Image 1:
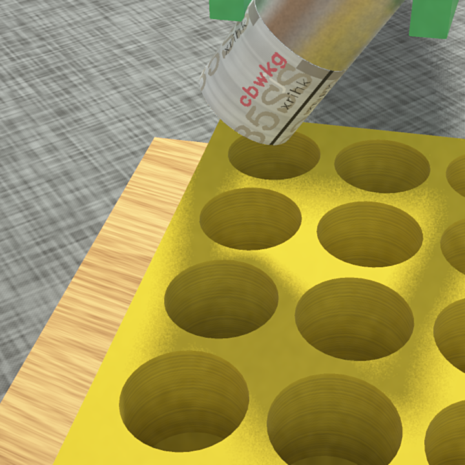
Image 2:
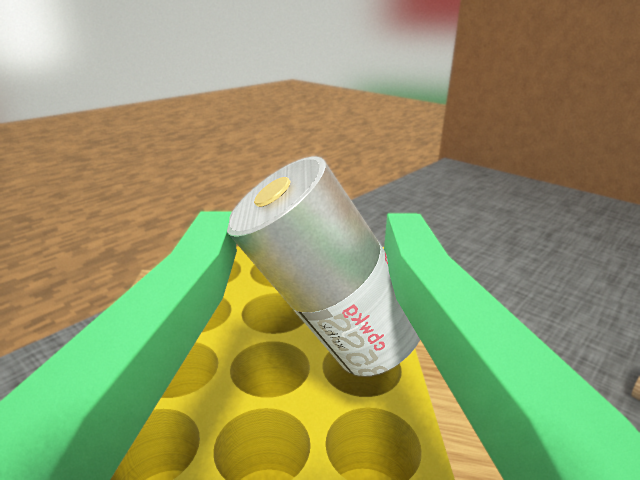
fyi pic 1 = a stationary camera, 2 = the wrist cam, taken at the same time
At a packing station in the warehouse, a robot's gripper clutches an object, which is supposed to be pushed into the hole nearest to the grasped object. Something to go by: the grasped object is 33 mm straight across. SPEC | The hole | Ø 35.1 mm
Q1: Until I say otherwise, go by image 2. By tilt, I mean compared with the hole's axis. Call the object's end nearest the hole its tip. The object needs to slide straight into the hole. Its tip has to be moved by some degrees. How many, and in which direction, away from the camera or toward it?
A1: 11 degrees, toward the camera.

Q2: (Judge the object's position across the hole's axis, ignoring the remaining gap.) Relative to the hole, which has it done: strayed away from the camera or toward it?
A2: away

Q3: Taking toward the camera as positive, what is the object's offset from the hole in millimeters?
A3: -5.2 mm

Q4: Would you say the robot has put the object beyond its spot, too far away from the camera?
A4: Yes

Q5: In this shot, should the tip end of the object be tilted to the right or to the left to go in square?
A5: It should be tilted to the left.

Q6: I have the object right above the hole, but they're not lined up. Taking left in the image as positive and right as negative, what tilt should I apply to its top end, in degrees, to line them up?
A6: -32°

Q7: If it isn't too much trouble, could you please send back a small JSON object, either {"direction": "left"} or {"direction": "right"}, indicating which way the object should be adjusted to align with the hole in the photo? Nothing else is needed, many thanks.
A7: {"direction": "right"}

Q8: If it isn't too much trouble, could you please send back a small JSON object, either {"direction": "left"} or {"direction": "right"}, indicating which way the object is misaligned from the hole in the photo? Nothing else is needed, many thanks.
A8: {"direction": "left"}
